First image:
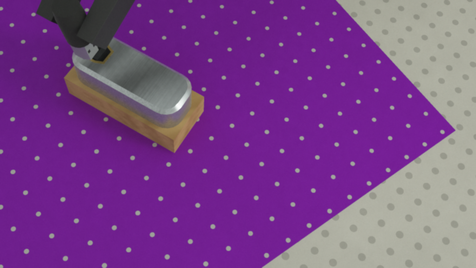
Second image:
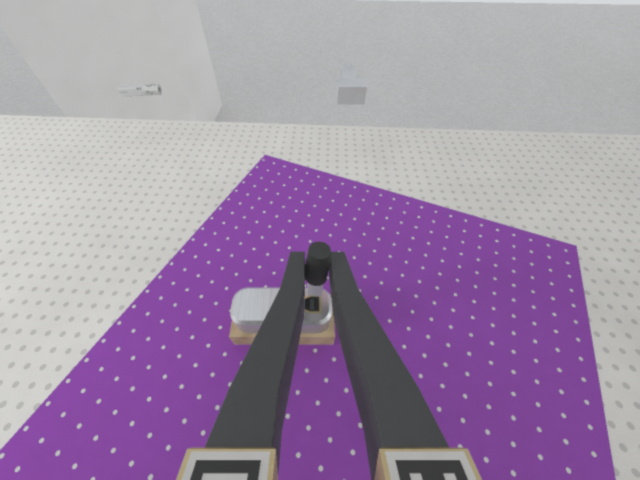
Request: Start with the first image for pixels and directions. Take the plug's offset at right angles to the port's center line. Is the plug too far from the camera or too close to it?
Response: Too close to the camera, by 2.6 mm.

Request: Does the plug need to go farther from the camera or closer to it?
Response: Farther from the camera, by 2.6 mm.

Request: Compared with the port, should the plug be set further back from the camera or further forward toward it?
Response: Further back

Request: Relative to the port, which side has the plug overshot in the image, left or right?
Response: Left

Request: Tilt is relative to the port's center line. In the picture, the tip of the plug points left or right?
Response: right

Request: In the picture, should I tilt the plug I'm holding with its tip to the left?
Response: Yes
